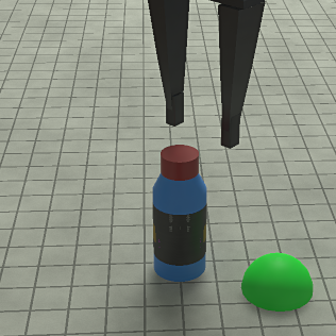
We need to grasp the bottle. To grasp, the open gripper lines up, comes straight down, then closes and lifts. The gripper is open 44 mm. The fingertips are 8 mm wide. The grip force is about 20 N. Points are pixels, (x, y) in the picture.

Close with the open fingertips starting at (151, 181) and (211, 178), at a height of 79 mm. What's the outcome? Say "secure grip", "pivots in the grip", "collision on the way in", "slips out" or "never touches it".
secure grip
